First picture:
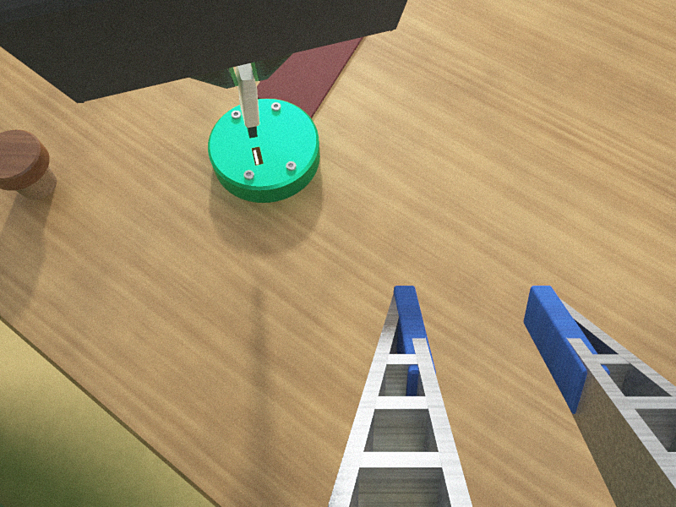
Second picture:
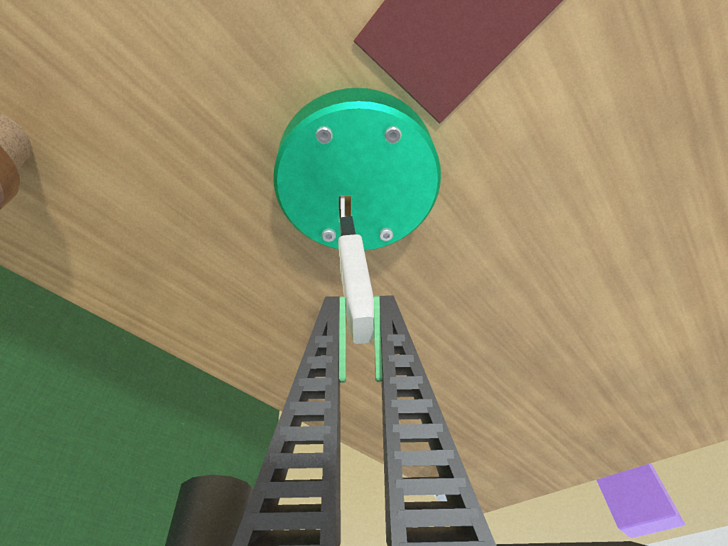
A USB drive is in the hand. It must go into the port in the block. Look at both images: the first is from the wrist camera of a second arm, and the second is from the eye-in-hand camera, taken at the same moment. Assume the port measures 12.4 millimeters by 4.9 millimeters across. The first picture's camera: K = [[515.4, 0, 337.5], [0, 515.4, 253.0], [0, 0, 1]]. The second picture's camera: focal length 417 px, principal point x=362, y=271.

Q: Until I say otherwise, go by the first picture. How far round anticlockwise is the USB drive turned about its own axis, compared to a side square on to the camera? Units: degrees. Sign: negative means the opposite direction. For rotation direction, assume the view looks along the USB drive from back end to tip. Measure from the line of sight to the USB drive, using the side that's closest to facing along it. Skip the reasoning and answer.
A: 7
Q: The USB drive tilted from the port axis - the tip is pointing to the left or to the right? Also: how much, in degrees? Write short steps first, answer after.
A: Tip at x=251, y=128
30 mm back along its center line: x=247, y=91
If it were straight, that would be at x=241, y=89
The difference has a component of 5.5 px to the right
At about 2.09 px/mm, that's 5.5 / 2.09 = 2.6 mm
Its back end leans asin(2.6 / 30) = 5° that way, so its tip points to the left
So: left, 5°
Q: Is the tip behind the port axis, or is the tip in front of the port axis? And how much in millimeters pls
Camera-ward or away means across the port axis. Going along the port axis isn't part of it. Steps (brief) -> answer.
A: The first picture: tip at x=251, y=128, port at x=257, y=155
The second picture: tip at x=346, y=229, port at x=345, y=209
Let g be the gap along the axis, d the offset away from the first picture's camera, and s the offset to the right in the first picture
s ≈ 0.4 mm
In the first picture it looks 14.5 mm out along the axis: 0.59 g + 0.81 d = 14.5
In the second picture it looks 7.1 mm out along the axis: 0.55 g - 0.84 d - 0.01 s = 7.1
Solving: g = 19.1 mm, d = 4.0 mm
So: behind, 4.0 mm
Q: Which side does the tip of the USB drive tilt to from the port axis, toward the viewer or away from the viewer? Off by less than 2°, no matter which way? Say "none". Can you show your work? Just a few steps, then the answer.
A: If it were straight, the USB drive would be seen about 39° from end-on
It's seen about 36° from end-on
Its back end leans 39 - 36 = 3° toward the viewer, so its tip points away from the viewer
So: away
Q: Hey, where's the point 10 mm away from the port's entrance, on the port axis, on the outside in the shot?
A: x=254, y=145
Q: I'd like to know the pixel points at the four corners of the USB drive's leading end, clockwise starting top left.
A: x=244, y=120, x=253, y=119, x=257, y=137, x=249, y=138
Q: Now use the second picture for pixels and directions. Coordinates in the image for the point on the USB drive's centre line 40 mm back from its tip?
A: x=361, y=317
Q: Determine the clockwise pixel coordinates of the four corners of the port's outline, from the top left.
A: x=338, y=196, x=351, y=195, x=351, y=222, x=339, y=222
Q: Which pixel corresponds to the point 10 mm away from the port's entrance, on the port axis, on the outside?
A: x=345, y=224
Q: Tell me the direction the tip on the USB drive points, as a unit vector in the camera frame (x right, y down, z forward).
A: [-0.13, -0.70, 0.70]
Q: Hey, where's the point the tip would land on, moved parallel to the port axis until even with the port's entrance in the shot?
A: x=345, y=200
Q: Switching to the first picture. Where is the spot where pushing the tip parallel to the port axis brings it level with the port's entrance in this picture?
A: x=256, y=150
